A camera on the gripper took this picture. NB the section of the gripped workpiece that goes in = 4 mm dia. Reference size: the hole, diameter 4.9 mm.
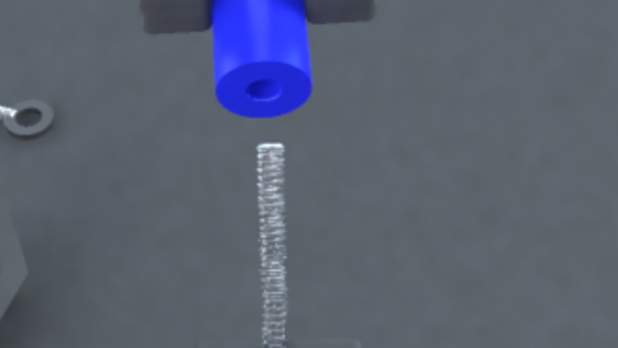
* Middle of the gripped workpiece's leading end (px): (270, 145)
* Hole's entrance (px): (263, 90)
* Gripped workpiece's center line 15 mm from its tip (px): (272, 251)
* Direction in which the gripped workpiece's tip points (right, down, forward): [-0.02, -0.99, 0.15]
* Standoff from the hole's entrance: 8.8 mm
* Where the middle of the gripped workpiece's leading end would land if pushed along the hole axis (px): (266, 95)
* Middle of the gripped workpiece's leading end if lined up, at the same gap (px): (267, 141)
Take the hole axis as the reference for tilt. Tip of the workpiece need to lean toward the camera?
No
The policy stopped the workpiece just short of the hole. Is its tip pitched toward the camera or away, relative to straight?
Its tip is pitched toward the camera.
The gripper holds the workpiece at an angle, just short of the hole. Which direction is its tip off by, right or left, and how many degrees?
Right, 2.6 degrees
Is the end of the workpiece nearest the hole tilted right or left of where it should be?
right
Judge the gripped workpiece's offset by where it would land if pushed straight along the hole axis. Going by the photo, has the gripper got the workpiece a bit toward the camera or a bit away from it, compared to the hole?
A bit away from the camera, 1.2 mm.
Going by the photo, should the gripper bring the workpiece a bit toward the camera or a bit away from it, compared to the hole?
A bit toward the camera, 1.2 mm.
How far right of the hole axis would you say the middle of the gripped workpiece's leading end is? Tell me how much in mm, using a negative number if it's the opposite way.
+0.4
